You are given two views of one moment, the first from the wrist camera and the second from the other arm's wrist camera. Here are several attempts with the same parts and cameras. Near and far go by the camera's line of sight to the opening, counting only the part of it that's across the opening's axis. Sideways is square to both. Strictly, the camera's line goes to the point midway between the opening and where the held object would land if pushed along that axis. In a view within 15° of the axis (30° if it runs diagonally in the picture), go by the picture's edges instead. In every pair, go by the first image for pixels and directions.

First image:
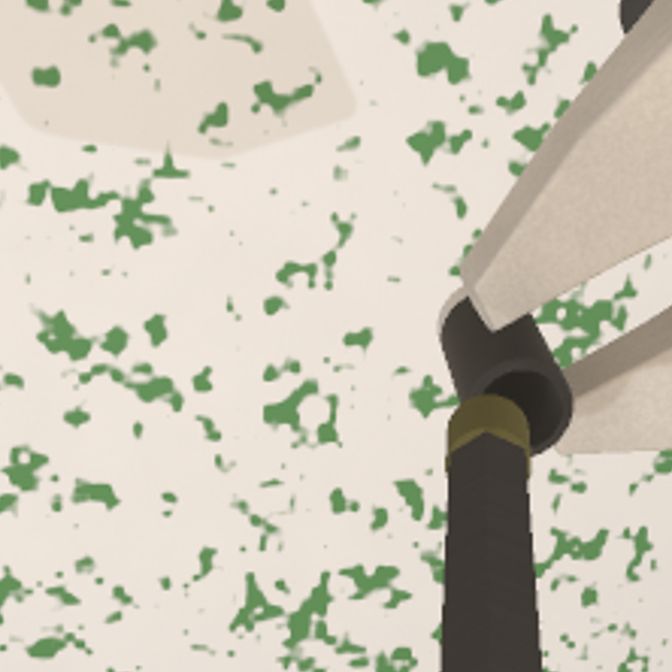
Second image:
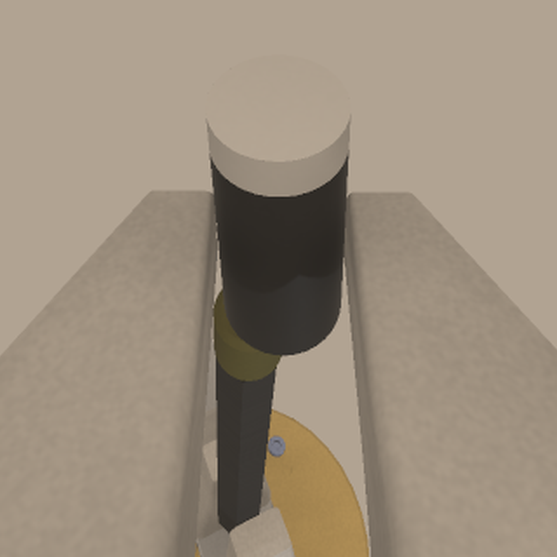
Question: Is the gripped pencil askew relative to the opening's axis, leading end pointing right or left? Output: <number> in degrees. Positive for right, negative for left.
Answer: 7
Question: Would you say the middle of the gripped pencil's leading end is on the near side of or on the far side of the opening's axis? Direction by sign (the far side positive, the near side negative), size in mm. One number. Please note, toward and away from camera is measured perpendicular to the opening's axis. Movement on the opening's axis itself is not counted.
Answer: -4.1
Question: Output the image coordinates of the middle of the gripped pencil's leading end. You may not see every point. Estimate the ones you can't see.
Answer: (487, 429)
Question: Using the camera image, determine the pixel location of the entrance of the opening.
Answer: (519, 411)
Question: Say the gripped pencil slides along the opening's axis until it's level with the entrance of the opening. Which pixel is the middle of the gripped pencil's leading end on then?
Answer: (477, 398)

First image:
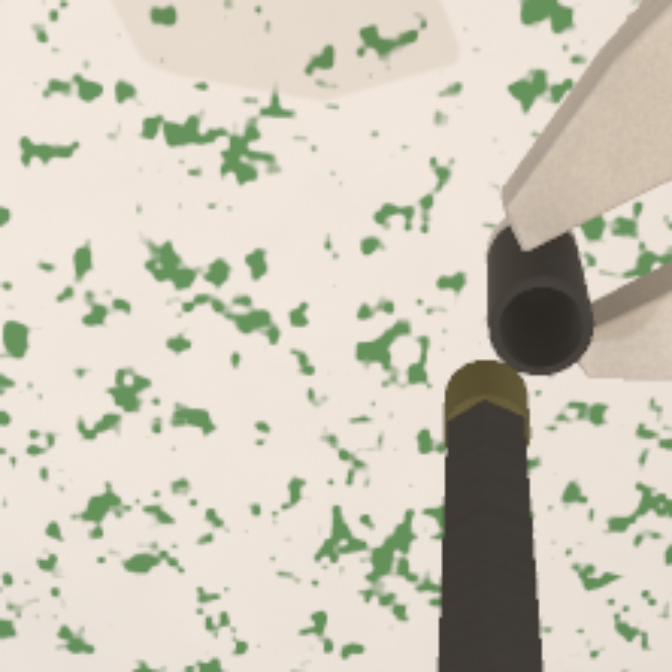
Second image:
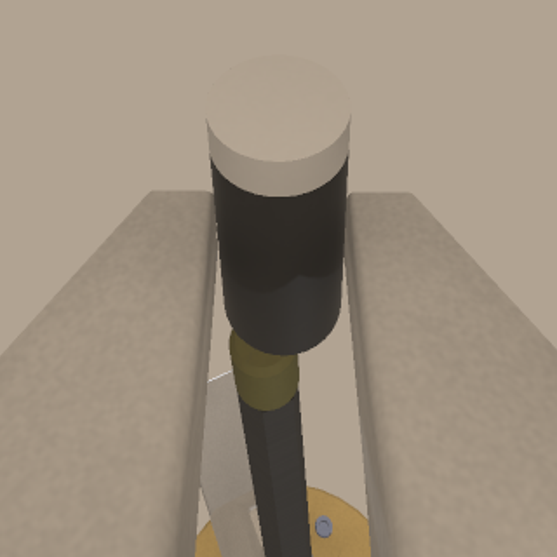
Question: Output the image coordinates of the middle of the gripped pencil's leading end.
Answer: (486, 394)
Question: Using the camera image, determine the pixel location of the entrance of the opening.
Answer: (541, 327)
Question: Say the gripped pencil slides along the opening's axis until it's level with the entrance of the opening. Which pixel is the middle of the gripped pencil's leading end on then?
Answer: (484, 330)

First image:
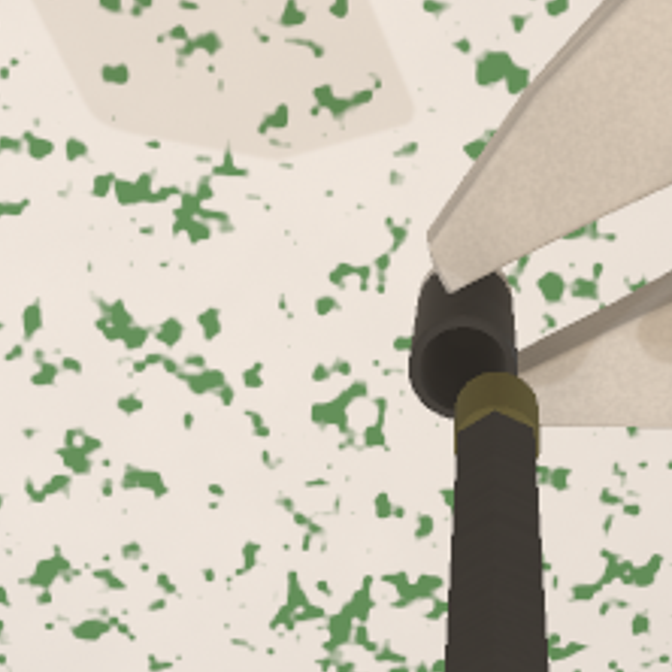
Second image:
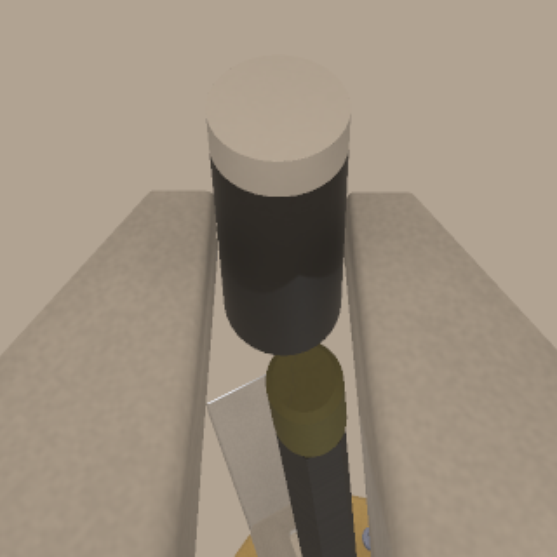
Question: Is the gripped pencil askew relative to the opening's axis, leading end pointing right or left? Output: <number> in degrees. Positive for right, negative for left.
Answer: 1
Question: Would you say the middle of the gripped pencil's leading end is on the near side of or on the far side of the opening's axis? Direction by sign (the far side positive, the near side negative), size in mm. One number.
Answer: 0.8
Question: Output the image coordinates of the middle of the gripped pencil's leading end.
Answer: (496, 406)
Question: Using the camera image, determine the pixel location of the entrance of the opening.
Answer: (463, 369)
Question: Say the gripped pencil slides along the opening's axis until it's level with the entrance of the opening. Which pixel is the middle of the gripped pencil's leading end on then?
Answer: (495, 375)

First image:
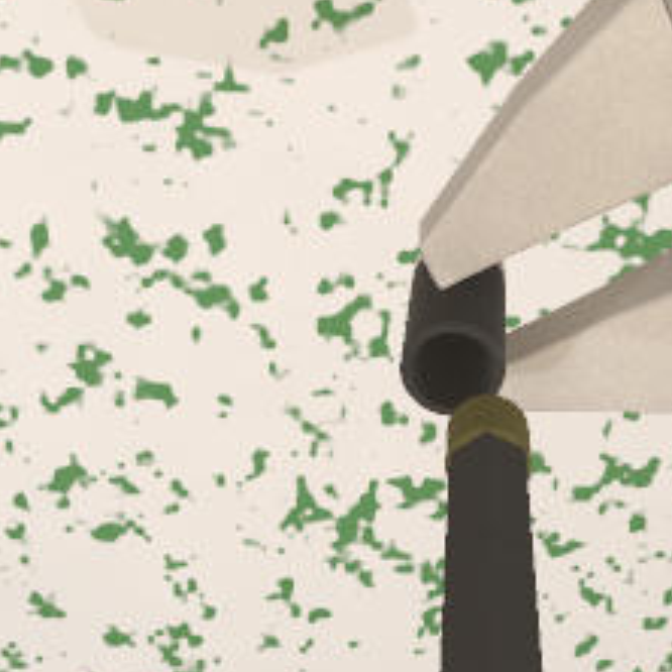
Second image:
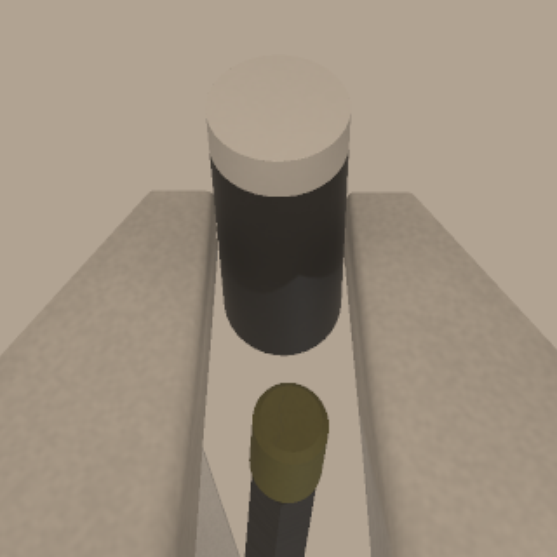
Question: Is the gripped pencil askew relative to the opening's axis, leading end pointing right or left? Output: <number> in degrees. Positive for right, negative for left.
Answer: -1
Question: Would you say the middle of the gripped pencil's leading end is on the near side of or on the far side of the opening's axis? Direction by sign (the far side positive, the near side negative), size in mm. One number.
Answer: -1.8
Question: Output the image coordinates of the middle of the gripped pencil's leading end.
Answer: (487, 429)
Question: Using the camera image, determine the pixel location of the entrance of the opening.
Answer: (452, 371)
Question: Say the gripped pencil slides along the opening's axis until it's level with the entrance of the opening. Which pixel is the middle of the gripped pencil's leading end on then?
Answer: (489, 361)
